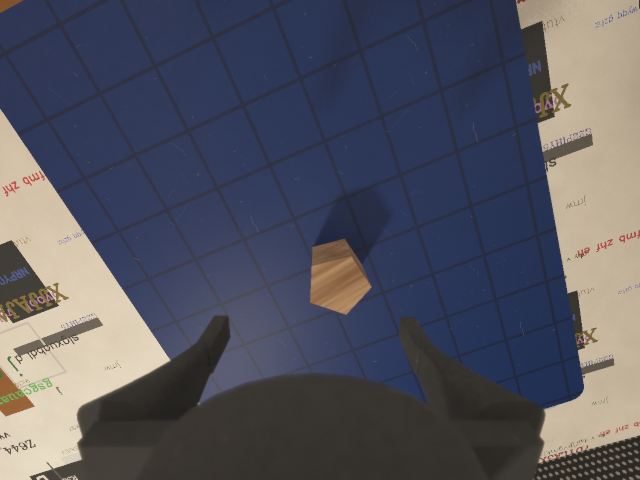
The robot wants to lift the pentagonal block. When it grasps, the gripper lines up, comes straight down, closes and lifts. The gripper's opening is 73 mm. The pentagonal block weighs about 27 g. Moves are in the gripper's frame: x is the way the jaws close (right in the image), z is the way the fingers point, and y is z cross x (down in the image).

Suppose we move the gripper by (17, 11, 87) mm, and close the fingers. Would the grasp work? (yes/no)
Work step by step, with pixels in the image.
Open fingertips: (289, 272) and (386, 273)
Their height above the table: 12 mm
Way in: clear.
The fingers overlap it by 28 mm from their tips.
Width at the pads: 39 mm
Once gripped, the pads press on it head-on.
Weight: about 27 g
Center of mass: (336, 273), 4 mm horizontally from the middle of where it's gripped
The pads can hold that.
Answer: yes
